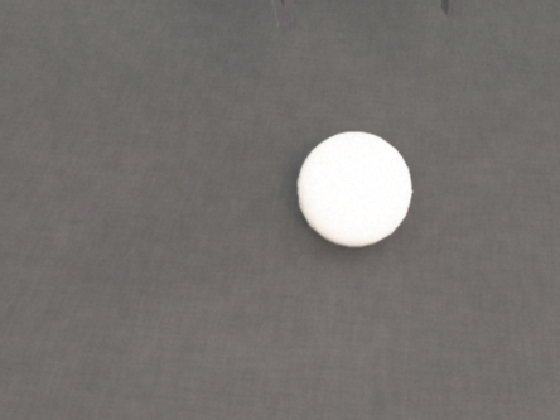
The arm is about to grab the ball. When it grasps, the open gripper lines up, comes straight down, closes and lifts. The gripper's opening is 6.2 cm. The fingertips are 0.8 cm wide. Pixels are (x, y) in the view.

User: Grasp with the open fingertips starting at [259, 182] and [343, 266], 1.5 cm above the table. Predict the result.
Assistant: A finger catches its edge, and pushes it aside.
